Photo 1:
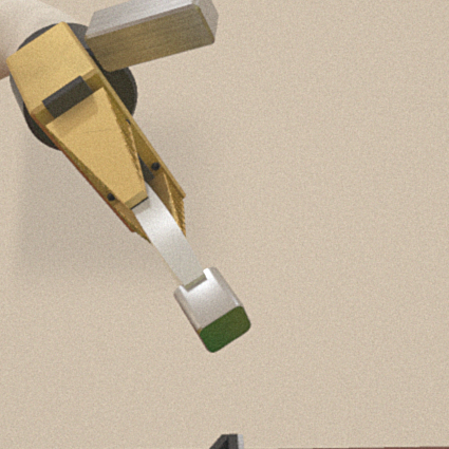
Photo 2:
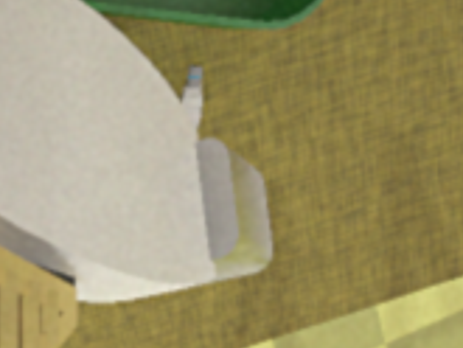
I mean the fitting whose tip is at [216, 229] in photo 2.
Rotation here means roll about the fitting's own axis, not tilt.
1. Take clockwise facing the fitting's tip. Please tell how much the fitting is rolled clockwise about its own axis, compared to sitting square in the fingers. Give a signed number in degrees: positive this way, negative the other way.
7
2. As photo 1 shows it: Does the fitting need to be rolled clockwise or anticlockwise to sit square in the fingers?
anticlockwise
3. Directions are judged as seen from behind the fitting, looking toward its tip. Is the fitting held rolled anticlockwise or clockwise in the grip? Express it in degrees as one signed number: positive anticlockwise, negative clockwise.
7
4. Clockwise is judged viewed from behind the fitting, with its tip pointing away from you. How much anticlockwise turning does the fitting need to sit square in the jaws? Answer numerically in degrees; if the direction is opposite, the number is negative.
-7
